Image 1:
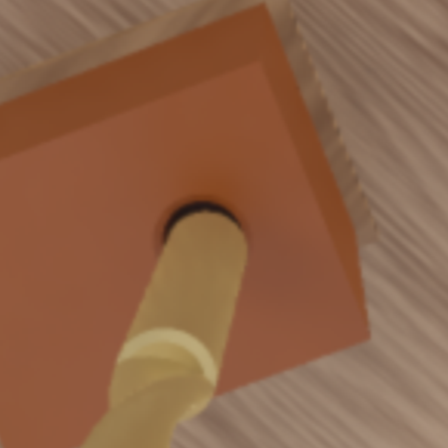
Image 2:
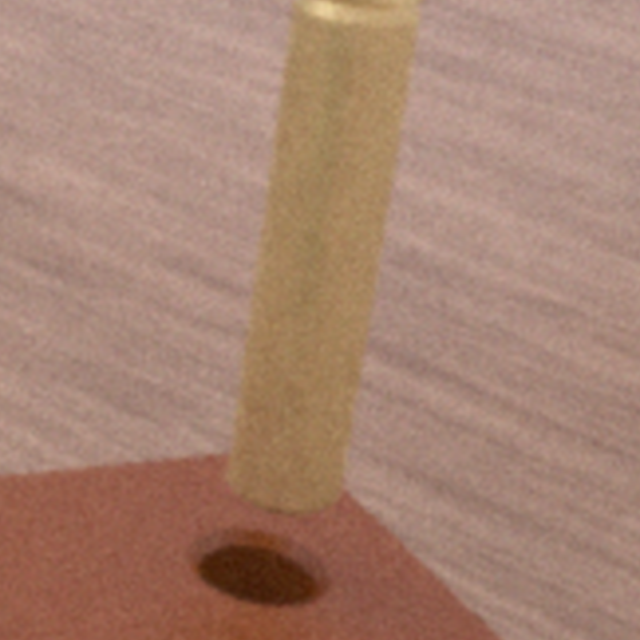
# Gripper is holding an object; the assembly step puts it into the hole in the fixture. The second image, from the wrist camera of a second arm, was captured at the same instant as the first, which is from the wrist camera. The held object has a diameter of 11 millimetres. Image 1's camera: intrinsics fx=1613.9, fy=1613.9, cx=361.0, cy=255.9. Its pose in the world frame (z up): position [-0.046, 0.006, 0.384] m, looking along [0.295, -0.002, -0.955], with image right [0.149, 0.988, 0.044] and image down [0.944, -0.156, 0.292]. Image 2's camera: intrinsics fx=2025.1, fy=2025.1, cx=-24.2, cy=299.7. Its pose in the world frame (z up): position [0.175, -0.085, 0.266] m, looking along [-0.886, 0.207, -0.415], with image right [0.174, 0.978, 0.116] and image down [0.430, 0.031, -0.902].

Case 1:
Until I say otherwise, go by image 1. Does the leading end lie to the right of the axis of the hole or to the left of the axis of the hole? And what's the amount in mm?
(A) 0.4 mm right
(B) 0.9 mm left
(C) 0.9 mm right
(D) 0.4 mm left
C
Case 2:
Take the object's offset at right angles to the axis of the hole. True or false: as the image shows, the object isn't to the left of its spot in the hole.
True
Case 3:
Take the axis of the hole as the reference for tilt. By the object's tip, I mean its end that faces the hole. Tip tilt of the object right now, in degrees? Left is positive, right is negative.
-3°
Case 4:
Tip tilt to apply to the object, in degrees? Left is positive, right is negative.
+3°
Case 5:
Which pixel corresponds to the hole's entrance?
(202, 242)
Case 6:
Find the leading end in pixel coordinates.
(207, 248)
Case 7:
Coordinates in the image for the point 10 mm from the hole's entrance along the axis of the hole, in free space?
(198, 262)
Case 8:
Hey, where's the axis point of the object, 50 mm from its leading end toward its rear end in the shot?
(163, 381)
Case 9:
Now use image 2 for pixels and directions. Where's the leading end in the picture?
(282, 492)
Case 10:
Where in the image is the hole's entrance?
(259, 566)
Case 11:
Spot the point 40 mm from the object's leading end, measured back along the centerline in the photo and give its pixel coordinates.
(342, 98)
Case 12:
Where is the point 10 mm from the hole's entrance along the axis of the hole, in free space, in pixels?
(277, 477)
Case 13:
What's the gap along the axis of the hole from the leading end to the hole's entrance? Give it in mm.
7.7 mm
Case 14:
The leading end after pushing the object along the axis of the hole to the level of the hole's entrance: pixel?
(268, 560)
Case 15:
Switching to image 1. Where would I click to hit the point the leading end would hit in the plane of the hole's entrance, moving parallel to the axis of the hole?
(210, 233)
